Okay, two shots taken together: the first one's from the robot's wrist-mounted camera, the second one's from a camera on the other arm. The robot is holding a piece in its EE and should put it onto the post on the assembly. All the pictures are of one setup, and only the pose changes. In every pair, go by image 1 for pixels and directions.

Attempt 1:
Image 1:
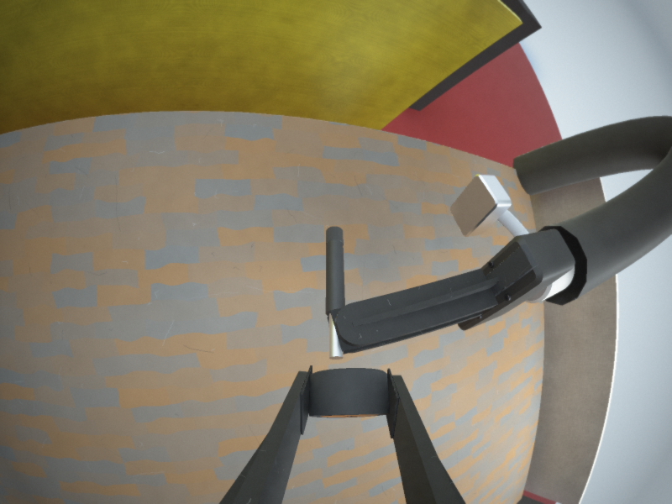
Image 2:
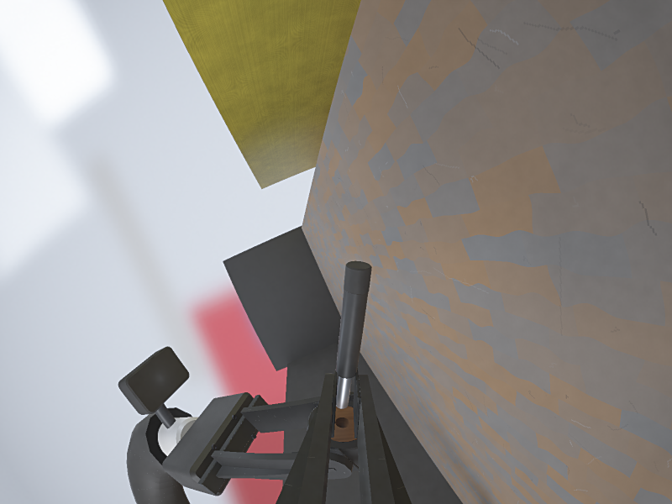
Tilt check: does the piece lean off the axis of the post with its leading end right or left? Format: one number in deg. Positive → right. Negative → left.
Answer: 0
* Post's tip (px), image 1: (336, 358)
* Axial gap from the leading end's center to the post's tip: 9.1 mm

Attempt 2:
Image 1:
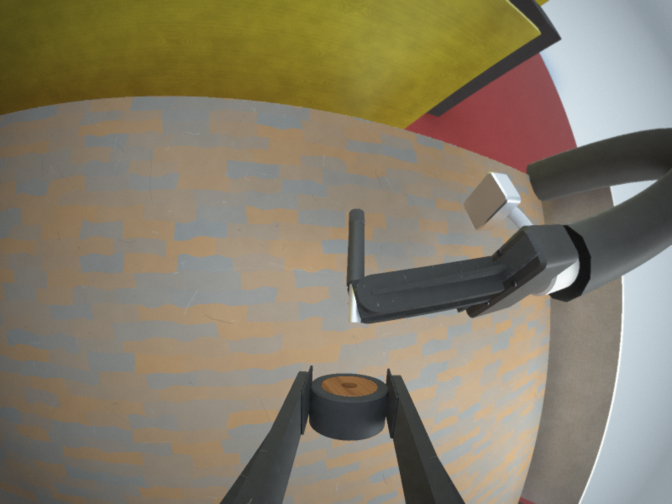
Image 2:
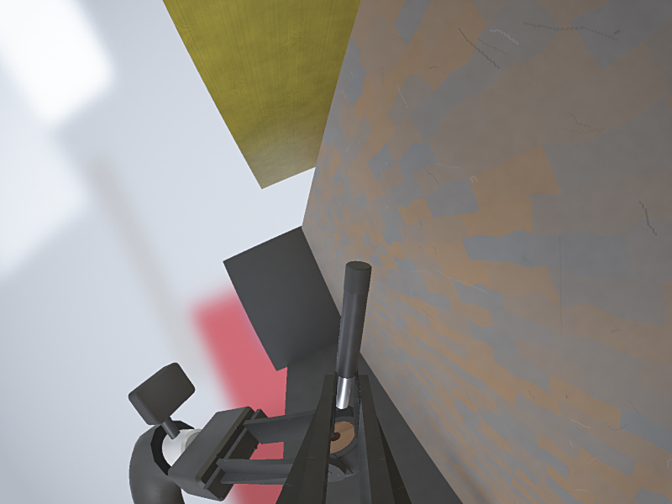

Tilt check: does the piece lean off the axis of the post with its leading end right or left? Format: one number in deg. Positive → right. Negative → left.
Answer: 1
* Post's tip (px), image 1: (354, 324)
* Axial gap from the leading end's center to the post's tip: 34.9 mm

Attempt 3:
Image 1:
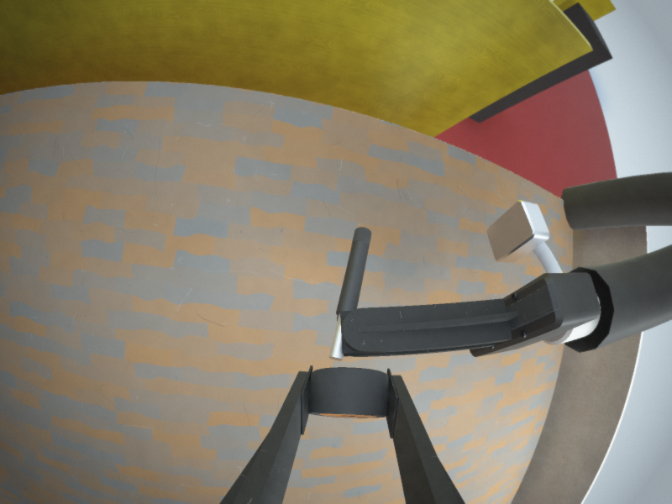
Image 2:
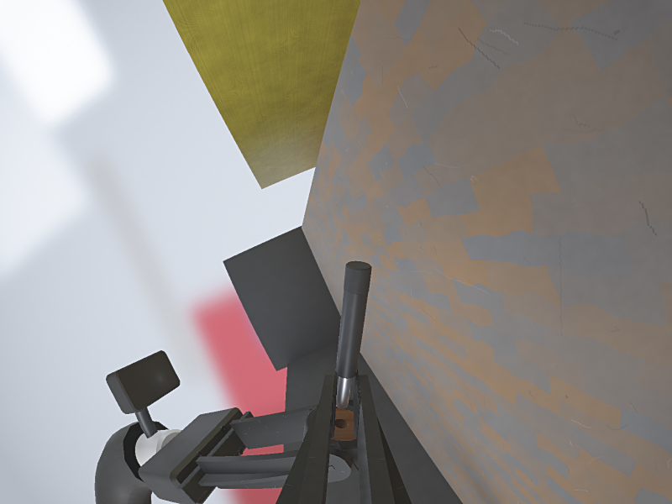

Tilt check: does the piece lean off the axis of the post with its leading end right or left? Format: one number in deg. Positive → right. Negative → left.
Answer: -9
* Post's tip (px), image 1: (335, 358)
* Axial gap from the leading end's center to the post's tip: 6.8 mm

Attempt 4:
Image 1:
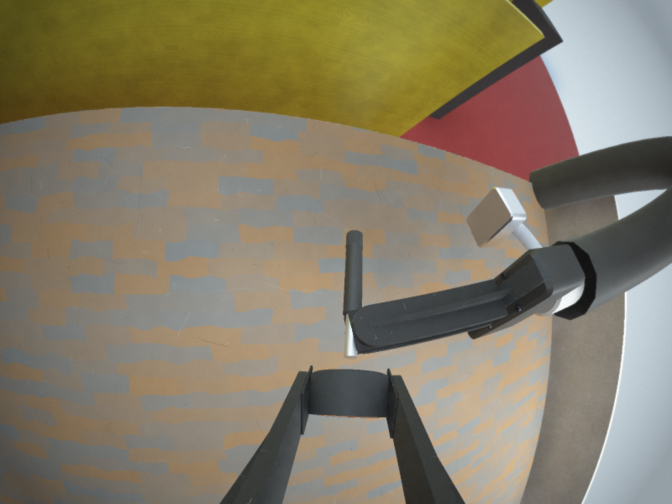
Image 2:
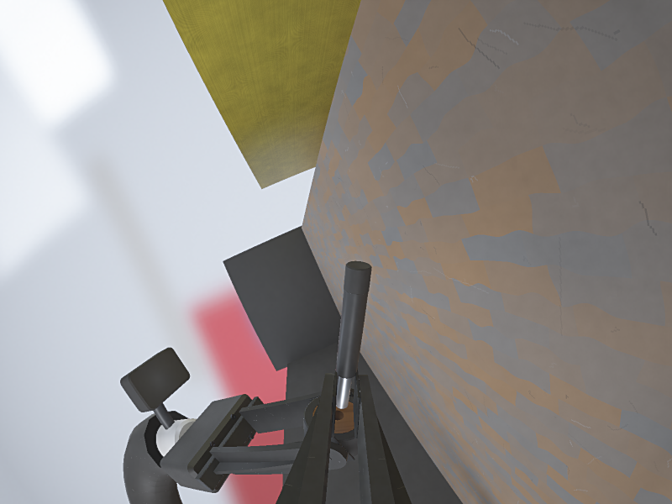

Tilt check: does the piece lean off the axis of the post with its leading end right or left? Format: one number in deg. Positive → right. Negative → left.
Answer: 0
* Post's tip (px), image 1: (350, 357)
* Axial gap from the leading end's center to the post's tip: 10.7 mm
